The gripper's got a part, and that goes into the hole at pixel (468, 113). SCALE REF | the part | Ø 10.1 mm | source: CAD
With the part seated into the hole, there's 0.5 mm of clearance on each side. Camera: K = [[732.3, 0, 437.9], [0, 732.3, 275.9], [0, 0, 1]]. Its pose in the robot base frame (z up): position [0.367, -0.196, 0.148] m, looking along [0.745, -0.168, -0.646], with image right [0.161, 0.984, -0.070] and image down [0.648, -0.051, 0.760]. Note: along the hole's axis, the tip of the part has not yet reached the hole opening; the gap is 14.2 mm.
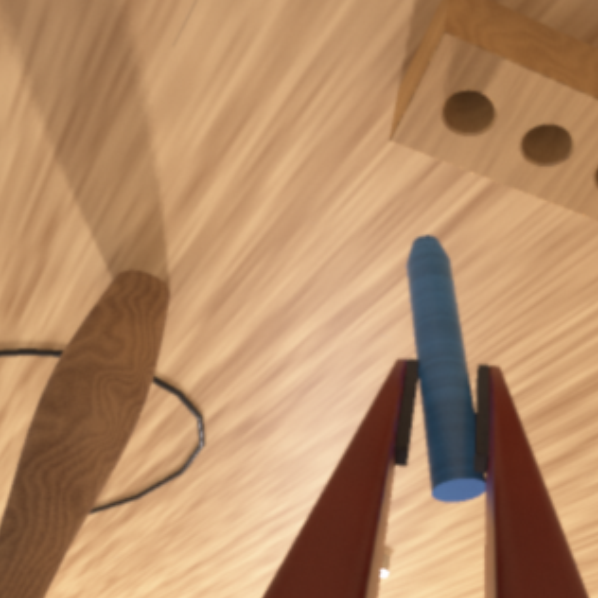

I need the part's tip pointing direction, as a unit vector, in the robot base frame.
[-0.04, -0.18, -0.98]
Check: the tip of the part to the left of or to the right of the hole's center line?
Left
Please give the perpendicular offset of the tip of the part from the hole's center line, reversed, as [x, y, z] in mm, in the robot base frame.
[-24.9, 12.6, 0.0]
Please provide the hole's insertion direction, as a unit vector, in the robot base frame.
[0.00, 0.00, -1.00]
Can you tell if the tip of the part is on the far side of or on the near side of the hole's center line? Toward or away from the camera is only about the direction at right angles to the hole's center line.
Far side
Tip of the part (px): [425, 244]
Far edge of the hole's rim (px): [466, 134]
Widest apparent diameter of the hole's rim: 52 px
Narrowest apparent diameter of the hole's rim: 42 px
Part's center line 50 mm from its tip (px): [452, 442]
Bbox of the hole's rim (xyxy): [442, 91, 494, 134]
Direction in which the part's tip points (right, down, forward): [-0.11, -0.77, 0.63]
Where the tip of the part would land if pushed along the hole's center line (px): [430, 201]
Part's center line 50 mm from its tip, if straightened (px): [403, 441]
